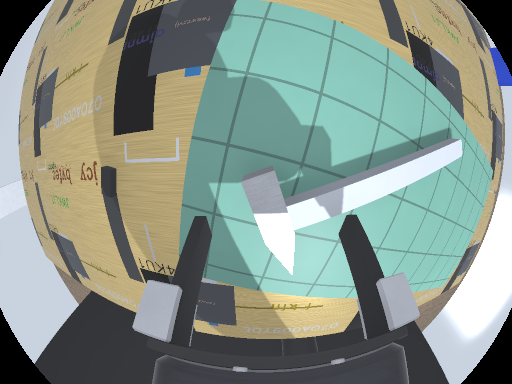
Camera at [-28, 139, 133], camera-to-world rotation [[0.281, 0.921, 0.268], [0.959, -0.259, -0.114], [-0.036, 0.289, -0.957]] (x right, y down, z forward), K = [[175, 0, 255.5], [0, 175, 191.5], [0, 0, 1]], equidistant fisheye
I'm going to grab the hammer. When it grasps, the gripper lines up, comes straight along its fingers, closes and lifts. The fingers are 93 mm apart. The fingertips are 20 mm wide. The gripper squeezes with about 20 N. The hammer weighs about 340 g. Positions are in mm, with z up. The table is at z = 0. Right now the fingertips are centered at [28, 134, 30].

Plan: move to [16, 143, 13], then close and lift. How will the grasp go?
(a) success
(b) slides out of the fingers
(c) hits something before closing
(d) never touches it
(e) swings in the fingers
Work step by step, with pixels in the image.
Open fingertips: [221, 199] and [342, 198]
Their height above the table: 13 mm
Way in: a finger hits the hammer at [343, 212].
Answer: c
